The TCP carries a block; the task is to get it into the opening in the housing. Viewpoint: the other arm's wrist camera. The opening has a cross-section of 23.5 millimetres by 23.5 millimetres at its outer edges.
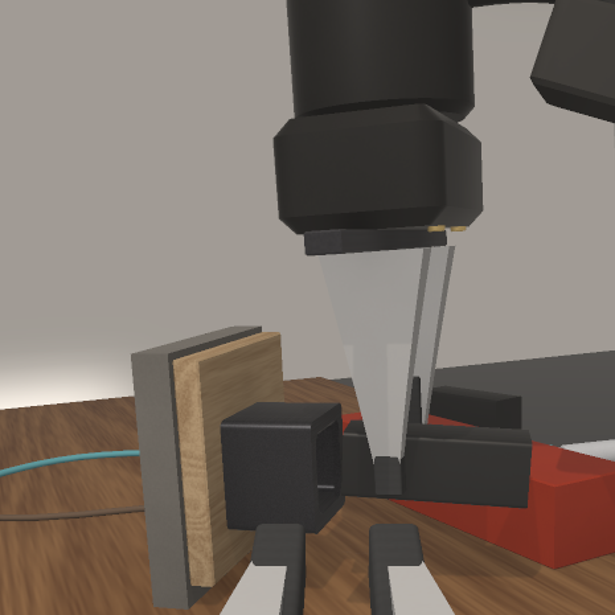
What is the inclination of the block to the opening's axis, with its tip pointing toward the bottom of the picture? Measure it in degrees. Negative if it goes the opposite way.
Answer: -2

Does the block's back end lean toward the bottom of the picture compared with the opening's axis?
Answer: Yes
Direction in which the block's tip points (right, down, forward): [-0.99, -0.06, 0.14]
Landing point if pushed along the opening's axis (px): (332, 456)

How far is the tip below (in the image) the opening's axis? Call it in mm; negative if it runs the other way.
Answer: -3.2

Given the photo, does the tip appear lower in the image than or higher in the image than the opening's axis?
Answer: Higher
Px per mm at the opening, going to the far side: 0.8
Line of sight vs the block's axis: 83°

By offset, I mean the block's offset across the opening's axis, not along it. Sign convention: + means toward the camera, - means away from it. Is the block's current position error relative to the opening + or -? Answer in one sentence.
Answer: The error is -.

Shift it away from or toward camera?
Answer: Toward

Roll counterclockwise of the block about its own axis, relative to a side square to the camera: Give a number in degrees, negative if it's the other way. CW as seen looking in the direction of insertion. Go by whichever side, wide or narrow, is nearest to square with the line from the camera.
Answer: 14
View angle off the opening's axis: 74°
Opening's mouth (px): (329, 466)

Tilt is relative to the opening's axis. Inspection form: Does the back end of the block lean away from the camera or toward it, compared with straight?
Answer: The back end leans 8° away from the camera.
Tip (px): (346, 456)
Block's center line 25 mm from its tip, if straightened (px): (420, 458)
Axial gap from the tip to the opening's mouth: 5.0 mm
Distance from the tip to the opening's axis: 4.6 mm
